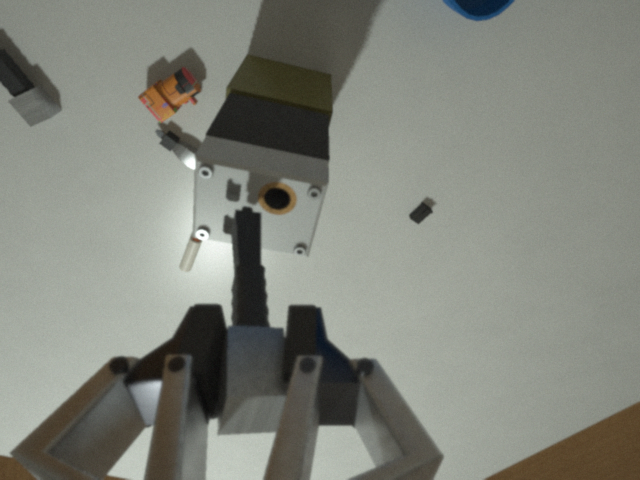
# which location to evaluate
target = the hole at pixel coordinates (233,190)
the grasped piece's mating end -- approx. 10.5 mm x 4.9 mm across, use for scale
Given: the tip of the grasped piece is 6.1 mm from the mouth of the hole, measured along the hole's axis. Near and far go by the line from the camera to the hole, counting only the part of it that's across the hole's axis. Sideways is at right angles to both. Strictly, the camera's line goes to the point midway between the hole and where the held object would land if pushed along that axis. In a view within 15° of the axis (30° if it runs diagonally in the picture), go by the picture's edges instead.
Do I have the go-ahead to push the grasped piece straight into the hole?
No. Tilt the grasped piece's rear end 10° left, pivoting on its tip. Turn it 3° counterclockwise, as seen from its rear end. Shift the grasped piece 8.3 mm left and 6.7 mm closer to the camera. Then slide it straight in.
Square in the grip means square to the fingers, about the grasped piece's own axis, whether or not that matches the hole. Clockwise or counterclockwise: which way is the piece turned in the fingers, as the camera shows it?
clockwise
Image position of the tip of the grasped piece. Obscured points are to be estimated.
(245, 215)
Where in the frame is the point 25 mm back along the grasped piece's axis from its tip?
(247, 252)
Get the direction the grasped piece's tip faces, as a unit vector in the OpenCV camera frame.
[-0.17, -0.63, 0.76]
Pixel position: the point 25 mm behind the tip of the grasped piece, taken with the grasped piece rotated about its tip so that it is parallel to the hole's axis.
(235, 251)
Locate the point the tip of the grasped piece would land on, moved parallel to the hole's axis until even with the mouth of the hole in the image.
(247, 207)
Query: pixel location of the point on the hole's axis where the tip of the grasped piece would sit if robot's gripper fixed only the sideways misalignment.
(230, 197)
